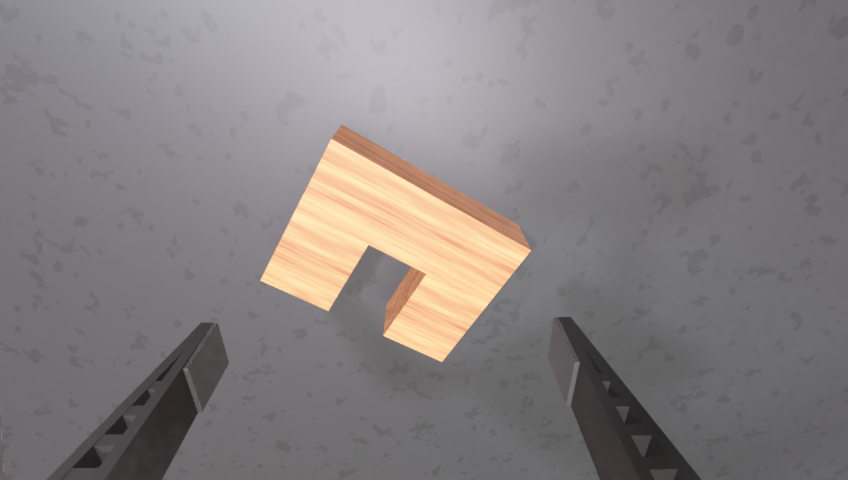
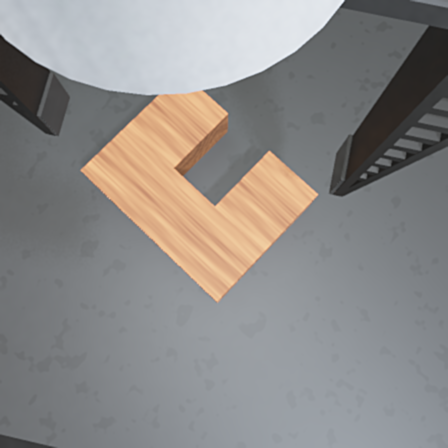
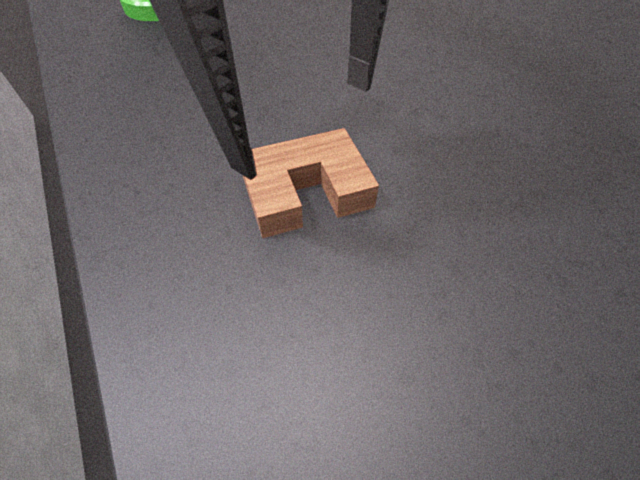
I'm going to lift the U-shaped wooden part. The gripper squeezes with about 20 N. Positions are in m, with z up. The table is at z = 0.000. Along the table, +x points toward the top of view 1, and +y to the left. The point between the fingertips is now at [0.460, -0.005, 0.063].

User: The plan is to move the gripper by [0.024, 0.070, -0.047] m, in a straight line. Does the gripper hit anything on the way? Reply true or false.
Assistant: true

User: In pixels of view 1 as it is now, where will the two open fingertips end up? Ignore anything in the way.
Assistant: [75, 215] and [345, 212]

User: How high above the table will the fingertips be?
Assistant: 0.016 m
